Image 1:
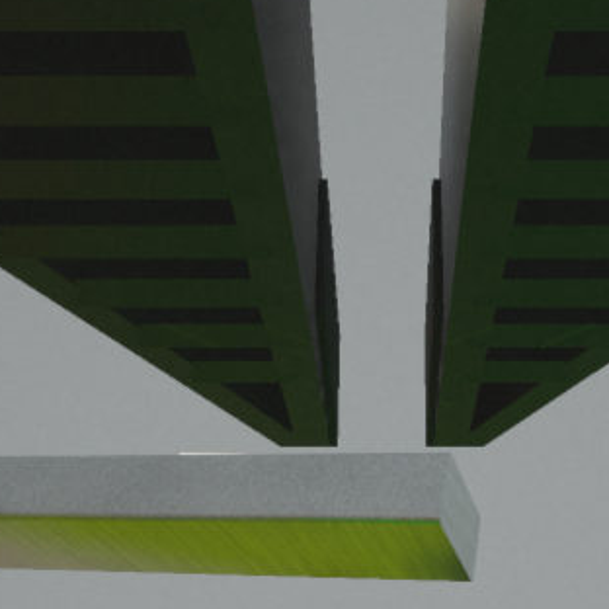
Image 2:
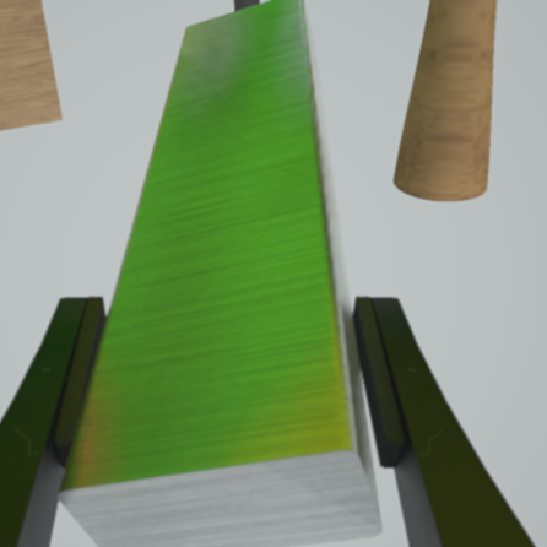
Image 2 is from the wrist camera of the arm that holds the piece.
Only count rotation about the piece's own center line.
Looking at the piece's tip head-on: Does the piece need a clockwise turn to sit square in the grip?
no

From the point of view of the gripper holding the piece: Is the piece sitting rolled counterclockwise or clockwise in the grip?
counterclockwise
